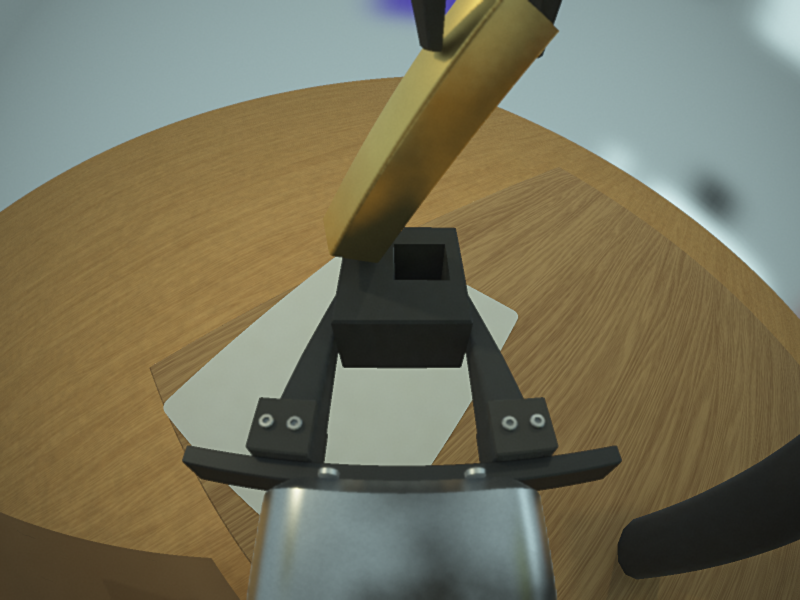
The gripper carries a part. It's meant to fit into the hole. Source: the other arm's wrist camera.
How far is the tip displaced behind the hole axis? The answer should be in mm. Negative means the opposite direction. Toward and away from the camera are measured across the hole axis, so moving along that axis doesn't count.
5.6
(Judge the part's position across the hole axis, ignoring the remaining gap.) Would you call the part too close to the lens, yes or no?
No
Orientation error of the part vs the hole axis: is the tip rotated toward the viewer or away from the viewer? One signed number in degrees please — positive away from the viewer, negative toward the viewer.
3.0
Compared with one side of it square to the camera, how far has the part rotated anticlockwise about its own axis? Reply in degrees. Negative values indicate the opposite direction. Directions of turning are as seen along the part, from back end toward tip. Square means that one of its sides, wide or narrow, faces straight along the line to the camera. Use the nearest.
31.3
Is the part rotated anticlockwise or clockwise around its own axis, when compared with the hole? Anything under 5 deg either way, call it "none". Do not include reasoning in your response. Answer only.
anticlockwise
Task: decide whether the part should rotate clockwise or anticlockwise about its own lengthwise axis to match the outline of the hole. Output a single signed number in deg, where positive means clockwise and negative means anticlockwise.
18.0
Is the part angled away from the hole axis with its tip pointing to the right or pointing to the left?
left
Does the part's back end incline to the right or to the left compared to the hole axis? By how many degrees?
right, 30.0 deg
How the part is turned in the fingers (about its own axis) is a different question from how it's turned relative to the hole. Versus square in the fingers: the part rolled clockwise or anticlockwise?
clockwise
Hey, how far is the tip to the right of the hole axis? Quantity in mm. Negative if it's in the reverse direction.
-25.7
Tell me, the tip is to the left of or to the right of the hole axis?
left
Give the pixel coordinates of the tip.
(350, 239)
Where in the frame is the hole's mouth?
(420, 260)
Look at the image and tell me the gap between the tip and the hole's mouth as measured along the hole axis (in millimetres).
7.2 mm
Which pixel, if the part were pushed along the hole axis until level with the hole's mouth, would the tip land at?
(352, 254)
